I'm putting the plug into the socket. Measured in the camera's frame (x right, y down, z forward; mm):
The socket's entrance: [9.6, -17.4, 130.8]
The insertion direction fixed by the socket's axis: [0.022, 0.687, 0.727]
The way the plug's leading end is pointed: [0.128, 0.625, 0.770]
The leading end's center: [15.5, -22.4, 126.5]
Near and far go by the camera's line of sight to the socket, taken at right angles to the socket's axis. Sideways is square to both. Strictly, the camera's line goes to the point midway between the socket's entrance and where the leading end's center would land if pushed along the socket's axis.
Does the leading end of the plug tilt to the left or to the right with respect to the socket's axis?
right
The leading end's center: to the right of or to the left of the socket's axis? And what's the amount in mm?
6 mm right
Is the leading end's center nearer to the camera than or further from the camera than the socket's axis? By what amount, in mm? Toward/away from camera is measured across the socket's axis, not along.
1 mm further
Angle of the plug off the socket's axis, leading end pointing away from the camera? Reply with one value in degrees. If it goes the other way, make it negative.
5
